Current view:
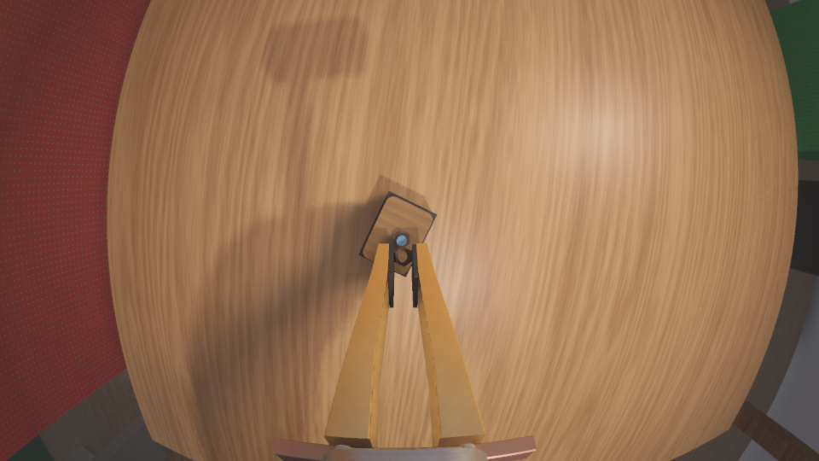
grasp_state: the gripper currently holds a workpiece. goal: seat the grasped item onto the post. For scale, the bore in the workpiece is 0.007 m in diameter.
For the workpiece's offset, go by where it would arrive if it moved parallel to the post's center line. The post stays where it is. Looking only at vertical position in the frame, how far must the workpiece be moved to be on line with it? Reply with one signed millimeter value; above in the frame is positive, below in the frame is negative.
+8.5 mm
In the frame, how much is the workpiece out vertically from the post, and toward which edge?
8.5 mm, toward the bottom edge
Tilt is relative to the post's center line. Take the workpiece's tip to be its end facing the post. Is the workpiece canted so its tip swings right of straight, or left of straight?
Left
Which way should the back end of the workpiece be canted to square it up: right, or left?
It should be canted left.
